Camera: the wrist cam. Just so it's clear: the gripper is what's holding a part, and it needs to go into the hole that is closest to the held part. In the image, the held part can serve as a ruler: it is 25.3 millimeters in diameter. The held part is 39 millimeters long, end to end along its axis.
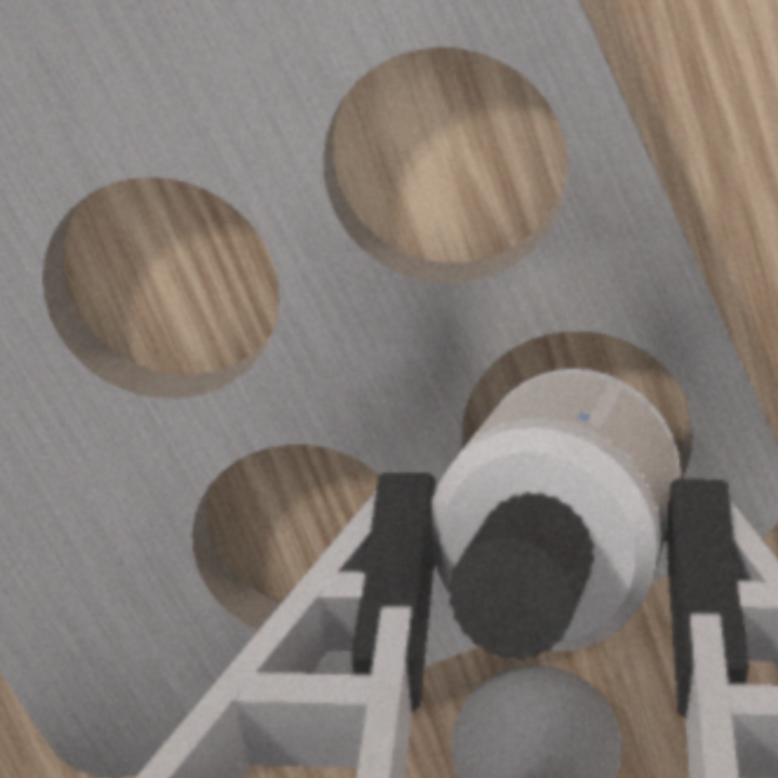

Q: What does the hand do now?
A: Swing the part's tail end 11.1° to the right and 9.1° away from the viewer, pivoting on its leading end. Then slide it straight in.
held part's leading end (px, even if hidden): (582, 461)
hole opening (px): (576, 437)
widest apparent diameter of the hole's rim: 232 px
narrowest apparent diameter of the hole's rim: 208 px
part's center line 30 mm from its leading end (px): (529, 561)
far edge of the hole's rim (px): (579, 539)
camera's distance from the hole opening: 17.4 cm
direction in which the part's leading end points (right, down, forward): [0.22, -0.12, 0.97]
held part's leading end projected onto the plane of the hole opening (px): (581, 442)
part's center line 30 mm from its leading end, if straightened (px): (585, 604)
